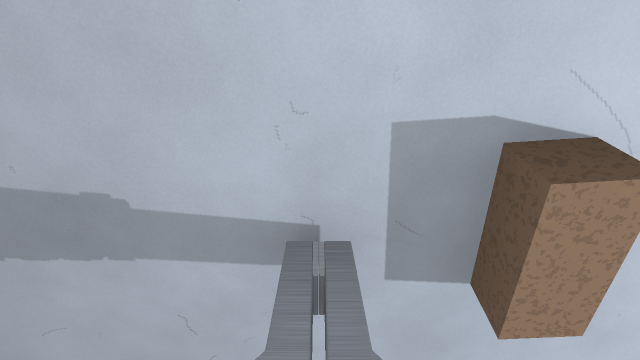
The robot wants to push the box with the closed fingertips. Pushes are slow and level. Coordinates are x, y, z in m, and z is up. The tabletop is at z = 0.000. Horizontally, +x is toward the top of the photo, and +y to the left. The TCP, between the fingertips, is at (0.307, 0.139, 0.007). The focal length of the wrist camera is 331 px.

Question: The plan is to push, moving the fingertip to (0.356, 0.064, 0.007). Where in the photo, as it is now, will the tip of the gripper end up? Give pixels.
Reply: (573, 138)

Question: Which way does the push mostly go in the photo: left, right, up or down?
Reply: right

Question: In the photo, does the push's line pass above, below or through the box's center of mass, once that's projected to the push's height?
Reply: Above it

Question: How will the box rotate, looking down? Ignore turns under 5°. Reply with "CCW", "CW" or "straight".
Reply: CW
